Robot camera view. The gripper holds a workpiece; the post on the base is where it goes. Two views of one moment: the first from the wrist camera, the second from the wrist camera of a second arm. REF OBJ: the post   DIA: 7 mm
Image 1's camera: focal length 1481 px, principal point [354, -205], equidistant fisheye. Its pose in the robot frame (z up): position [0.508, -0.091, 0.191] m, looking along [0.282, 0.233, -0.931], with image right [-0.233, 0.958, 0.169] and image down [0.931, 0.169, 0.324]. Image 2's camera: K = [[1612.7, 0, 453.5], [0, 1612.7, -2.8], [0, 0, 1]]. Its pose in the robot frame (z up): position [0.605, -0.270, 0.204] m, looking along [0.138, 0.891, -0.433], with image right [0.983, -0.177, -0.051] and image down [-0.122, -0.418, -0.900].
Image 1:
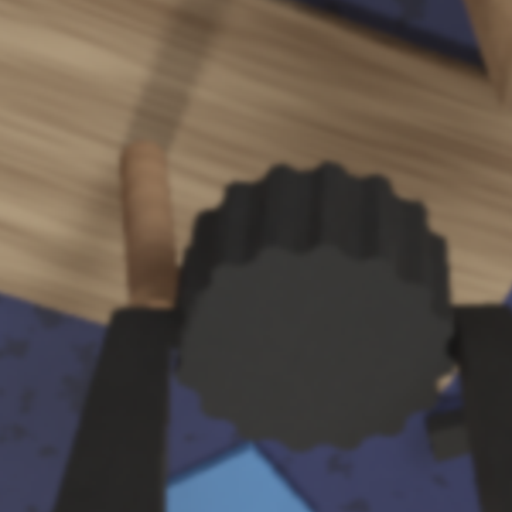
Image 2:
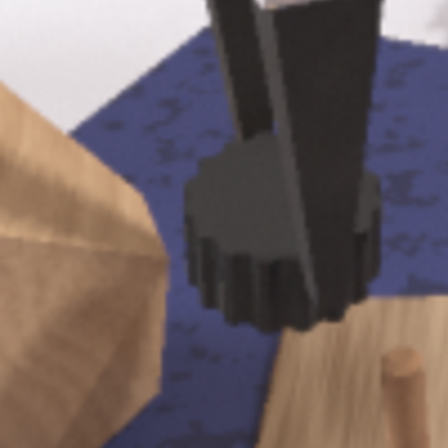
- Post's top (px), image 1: [156, 312]
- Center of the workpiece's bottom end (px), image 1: [316, 268]
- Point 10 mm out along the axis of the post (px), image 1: [161, 362]
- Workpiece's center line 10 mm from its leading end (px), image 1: [313, 323]
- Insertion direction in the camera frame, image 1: [-0.17, -0.32, 0.93]
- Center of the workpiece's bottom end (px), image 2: [284, 264]
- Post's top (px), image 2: [401, 354]
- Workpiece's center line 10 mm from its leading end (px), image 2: [283, 218]
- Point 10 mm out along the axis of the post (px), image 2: [396, 303]
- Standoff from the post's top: 9.5 mm
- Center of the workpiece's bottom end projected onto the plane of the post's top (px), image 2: [289, 311]
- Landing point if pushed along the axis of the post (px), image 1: [304, 223]
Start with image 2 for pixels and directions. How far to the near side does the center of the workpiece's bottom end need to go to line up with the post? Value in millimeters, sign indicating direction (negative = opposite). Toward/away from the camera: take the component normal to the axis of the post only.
+14.9
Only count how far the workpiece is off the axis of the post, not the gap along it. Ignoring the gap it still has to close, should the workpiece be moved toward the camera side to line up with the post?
Yes
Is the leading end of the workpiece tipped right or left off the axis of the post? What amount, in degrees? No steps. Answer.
4° left
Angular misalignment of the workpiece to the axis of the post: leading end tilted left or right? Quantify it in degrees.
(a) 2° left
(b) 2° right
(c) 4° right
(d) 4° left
d
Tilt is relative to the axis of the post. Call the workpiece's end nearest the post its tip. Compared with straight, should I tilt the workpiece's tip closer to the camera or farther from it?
Closer to the camera.
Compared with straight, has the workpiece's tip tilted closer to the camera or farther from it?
Farther from the camera.
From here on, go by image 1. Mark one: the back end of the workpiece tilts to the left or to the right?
left
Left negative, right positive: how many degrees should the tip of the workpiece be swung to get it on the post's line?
-10°
